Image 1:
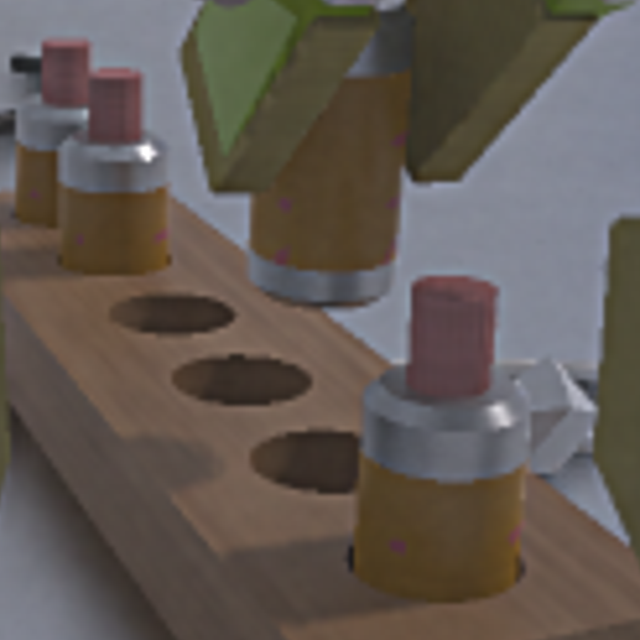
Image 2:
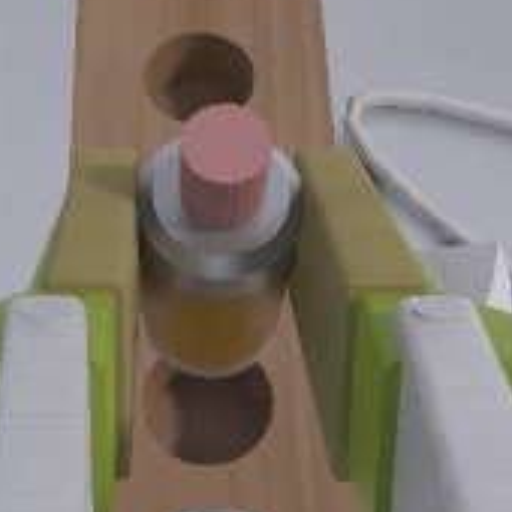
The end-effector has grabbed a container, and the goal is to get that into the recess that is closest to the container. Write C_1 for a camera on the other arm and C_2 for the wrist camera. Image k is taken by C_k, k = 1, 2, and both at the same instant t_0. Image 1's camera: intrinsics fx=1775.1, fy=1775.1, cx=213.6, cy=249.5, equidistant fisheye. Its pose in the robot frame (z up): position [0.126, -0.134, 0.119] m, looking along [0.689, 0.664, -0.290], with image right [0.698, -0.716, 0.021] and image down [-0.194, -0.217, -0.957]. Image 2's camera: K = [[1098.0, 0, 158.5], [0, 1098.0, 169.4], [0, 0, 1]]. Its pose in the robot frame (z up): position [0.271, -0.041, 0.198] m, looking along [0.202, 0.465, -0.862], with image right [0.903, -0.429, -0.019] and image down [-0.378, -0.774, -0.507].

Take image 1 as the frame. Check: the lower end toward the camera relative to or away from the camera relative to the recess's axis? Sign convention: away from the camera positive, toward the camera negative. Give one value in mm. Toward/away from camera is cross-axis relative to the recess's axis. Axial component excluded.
4.7
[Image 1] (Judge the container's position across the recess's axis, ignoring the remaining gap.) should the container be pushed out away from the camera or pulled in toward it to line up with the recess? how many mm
pulled in toward the camera, 4.7 mm
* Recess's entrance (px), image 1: (327, 460)
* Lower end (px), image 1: (320, 290)
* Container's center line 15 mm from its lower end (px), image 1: (327, 185)
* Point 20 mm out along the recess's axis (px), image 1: (334, 325)
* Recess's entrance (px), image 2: (207, 400)
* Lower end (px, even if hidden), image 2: (209, 316)
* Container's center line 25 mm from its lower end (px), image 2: (216, 247)
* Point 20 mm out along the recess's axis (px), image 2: (209, 357)
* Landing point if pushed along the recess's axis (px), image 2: (206, 370)
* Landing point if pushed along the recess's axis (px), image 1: (313, 446)
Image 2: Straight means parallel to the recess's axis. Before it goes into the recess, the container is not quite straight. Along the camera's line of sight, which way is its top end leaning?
Toward the camera
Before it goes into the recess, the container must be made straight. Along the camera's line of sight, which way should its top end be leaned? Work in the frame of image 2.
Away from the camera
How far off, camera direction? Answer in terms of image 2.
5.1 mm too far from the camera.
